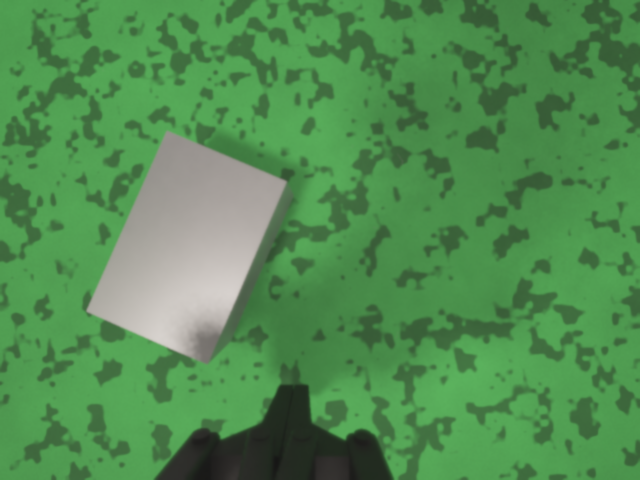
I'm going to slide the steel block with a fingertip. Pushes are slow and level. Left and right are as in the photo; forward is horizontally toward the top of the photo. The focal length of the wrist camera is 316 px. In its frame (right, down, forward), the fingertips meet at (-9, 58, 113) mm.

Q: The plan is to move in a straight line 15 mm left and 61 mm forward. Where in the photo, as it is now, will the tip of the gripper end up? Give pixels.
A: (253, 232)

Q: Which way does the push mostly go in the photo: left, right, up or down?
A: up

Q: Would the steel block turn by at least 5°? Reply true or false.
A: true

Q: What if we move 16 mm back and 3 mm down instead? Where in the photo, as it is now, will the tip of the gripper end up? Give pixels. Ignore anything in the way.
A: (294, 444)

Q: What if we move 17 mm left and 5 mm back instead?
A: (245, 417)

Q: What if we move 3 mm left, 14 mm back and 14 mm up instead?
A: (280, 468)
